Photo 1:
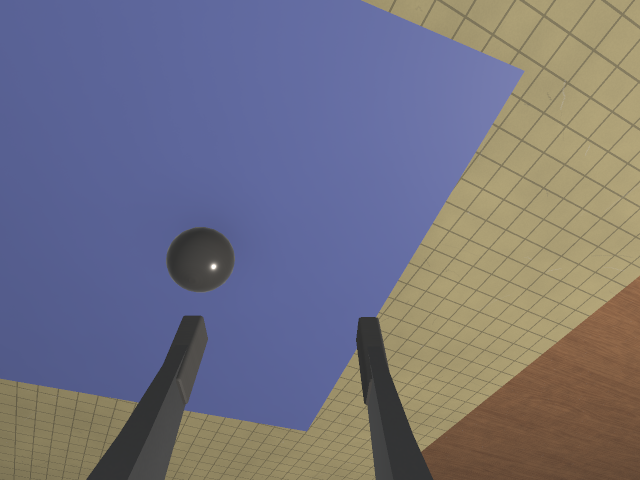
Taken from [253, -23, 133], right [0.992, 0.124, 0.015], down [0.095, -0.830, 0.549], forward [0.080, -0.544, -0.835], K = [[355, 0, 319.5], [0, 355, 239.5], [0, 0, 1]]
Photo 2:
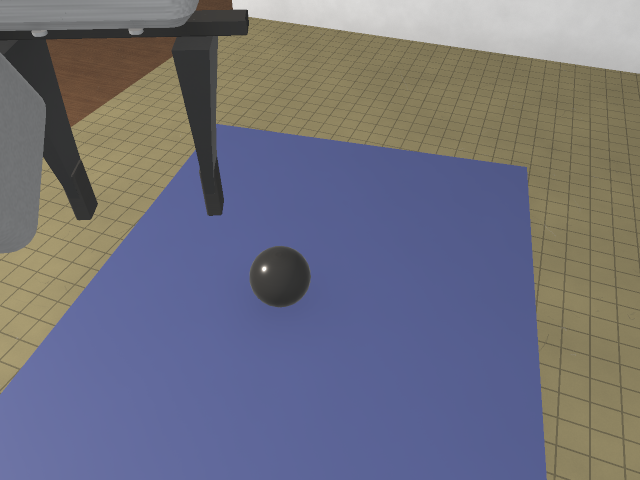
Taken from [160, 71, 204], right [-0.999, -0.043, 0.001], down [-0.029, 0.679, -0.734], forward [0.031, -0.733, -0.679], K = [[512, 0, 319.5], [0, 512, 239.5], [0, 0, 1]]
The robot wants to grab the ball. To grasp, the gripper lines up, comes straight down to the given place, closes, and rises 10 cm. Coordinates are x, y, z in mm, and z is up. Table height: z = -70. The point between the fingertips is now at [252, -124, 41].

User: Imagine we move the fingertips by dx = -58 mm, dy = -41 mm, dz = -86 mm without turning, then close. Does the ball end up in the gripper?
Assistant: Yes.

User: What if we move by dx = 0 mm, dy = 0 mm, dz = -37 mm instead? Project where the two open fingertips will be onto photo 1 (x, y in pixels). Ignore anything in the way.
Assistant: [226, 266] and [348, 268]

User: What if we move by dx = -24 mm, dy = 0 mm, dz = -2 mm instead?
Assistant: [140, 319] and [292, 320]
